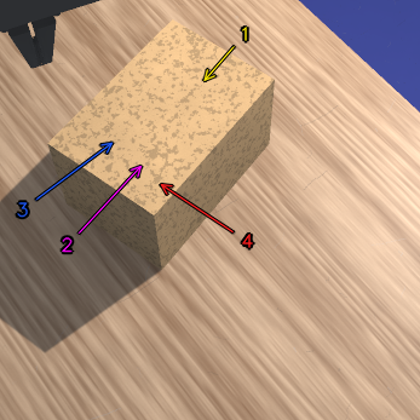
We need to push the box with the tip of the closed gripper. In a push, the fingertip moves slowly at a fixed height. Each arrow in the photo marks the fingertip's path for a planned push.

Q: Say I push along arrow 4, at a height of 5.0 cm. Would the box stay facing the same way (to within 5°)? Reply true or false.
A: false
